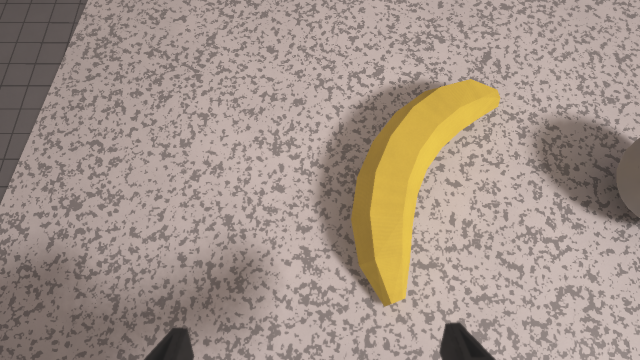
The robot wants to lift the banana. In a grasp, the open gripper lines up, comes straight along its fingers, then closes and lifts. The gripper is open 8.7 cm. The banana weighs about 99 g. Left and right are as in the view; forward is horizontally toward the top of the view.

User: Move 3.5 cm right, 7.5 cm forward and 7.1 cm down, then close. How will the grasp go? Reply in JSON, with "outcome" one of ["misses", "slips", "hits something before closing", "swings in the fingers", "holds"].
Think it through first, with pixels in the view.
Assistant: Open fingertips: [303, 200] and [450, 198]
Their height above the table: 0.7 cm
Way in: clear.
The fingers overlap it by 3.8 cm from their tips.
Width at the pads: 3.8 cm
Once gripped, the pads press on it about 10° from head-on.
Weight: about 99 g
Center of mass: [412, 162]
The pads can hold that.
Answer: {"outcome": "holds"}
